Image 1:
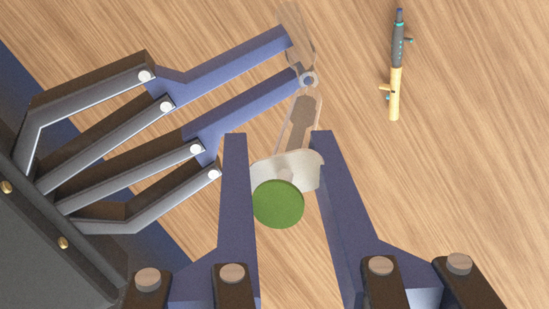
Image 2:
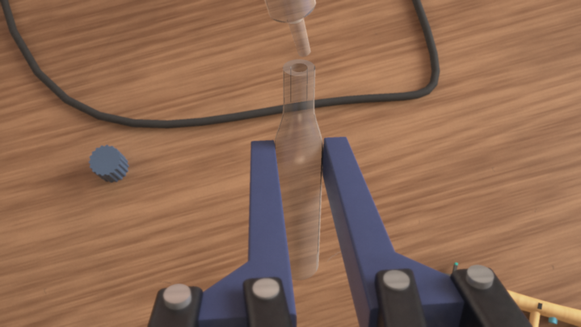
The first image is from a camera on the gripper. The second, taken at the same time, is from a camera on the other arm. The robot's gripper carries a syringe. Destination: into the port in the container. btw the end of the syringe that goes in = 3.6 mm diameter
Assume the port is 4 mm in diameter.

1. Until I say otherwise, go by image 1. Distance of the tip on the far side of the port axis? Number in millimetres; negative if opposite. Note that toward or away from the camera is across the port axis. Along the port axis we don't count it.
1

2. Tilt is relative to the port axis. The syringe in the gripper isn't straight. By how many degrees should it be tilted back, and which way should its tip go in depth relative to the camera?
12.6°, tip toward the camera
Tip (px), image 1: (310, 89)
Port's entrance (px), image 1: (308, 80)
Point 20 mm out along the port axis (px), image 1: (317, 107)
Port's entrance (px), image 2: (299, 67)
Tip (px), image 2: (304, 52)
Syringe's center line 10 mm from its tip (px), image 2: (294, 16)
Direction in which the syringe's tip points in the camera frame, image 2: [0.23, 0.63, 0.74]
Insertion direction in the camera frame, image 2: [0.00, 0.76, 0.65]
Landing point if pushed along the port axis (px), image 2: (304, 68)
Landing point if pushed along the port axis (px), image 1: (308, 83)

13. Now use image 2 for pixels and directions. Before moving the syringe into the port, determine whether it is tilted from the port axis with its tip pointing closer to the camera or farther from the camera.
Farther

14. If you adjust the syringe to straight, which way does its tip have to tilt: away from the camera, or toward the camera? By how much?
Toward the camera, 9.9 degrees
